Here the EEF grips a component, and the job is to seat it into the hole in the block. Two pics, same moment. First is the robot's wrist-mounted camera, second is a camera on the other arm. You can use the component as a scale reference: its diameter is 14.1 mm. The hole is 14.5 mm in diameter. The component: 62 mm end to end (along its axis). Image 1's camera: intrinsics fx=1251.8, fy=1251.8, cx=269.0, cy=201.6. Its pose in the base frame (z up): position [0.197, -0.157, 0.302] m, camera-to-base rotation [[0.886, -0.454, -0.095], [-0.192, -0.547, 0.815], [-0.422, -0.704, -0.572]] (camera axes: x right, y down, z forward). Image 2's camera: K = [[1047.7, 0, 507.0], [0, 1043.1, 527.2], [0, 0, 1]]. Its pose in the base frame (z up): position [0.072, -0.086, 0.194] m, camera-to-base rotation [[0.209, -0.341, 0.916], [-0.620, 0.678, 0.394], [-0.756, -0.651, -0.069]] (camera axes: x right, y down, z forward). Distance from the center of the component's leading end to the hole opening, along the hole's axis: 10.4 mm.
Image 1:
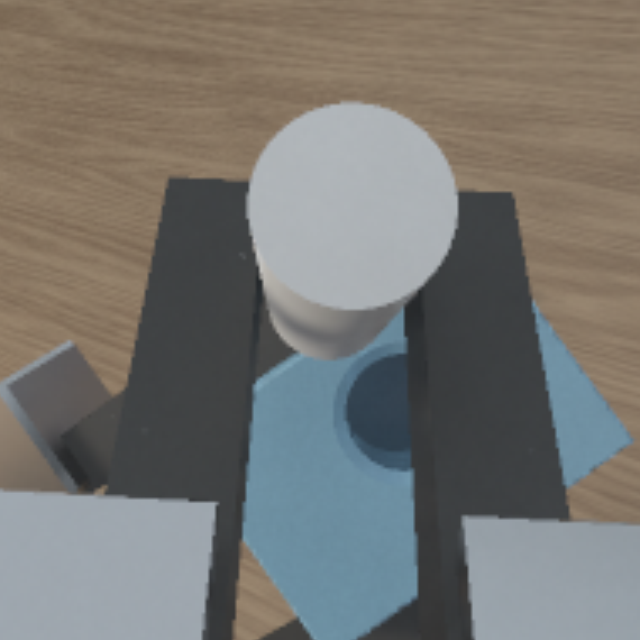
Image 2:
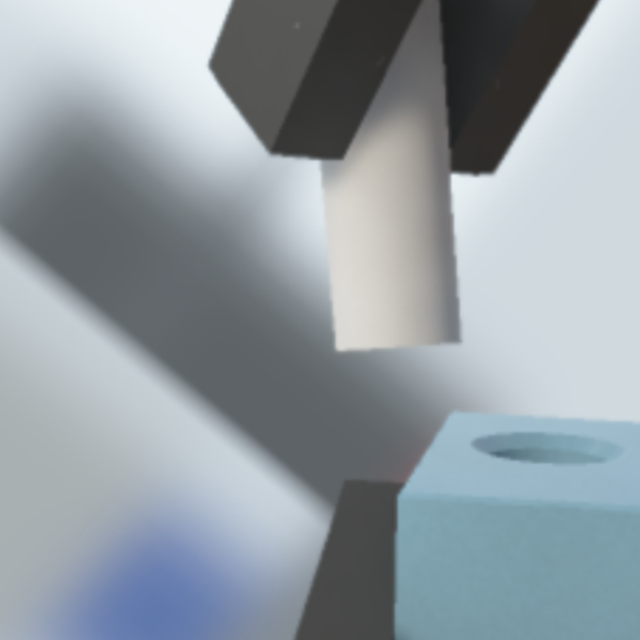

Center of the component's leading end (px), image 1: (328,299)
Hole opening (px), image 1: (404,414)
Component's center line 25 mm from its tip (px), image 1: (335,272)
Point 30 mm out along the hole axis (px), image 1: (429,453)
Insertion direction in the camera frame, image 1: [0.03, 0.04, 1.00]
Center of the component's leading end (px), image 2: (399,346)
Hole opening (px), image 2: (548,447)
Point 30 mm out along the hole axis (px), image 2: (565,171)
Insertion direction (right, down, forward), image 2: [-0.05, 0.96, 0.27]
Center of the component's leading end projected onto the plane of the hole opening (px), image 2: (397,437)
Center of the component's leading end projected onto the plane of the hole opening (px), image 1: (326,295)

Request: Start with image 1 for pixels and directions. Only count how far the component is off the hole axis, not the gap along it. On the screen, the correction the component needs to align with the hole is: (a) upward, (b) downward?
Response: (b) downward

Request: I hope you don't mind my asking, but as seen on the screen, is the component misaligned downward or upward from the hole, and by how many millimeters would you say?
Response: Upward, 14.6 mm

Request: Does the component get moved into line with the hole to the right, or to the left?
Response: right

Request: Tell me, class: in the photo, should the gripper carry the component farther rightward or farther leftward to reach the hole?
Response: It should carry it farther rightward.

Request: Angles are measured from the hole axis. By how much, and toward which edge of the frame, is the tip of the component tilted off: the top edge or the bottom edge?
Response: 8° toward the bottom edge

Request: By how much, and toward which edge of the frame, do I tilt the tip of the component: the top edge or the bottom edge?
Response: 8° toward the top edge

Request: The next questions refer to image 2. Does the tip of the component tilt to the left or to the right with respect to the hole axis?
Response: Right
